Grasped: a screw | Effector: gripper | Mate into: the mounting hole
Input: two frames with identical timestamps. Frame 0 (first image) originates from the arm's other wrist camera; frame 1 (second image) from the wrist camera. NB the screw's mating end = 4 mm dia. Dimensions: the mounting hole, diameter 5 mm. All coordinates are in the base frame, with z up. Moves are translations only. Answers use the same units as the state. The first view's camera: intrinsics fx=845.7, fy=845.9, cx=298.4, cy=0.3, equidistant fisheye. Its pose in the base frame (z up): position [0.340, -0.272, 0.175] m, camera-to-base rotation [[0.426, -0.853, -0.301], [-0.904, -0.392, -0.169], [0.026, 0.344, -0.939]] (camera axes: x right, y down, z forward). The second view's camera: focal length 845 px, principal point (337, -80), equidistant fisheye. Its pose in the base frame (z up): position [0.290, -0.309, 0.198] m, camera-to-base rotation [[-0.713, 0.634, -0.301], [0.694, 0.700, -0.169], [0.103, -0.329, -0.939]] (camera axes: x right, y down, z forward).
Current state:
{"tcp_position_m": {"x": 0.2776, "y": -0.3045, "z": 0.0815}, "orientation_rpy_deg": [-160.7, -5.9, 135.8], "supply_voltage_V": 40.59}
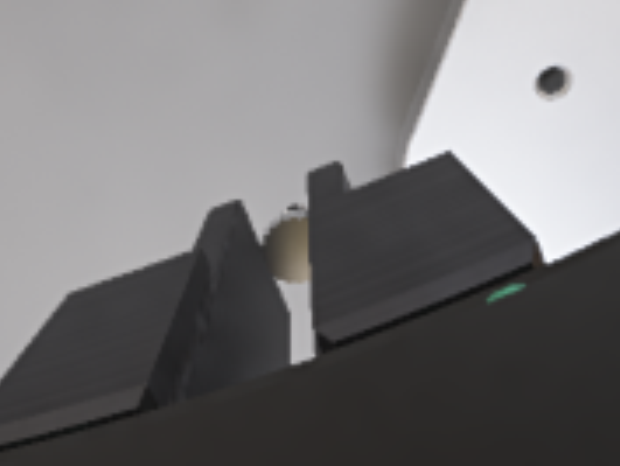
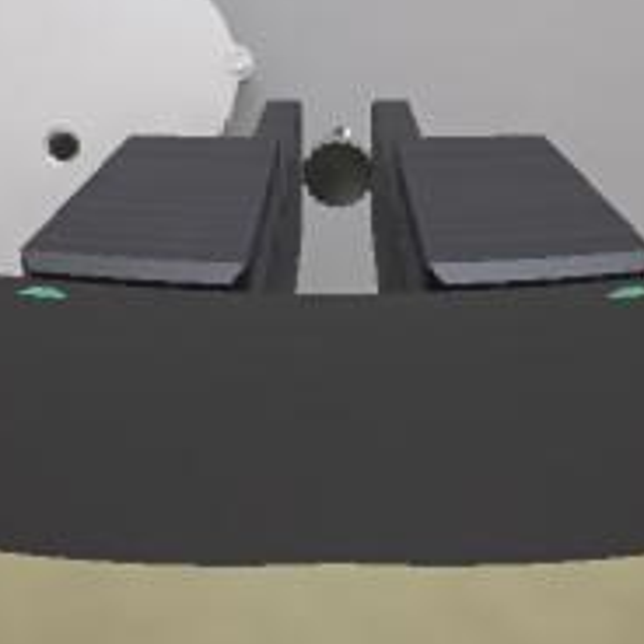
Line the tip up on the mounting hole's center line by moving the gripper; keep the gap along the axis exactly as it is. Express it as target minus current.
{"x": 0.0336, "y": -0.0297, "z": 0.0000}
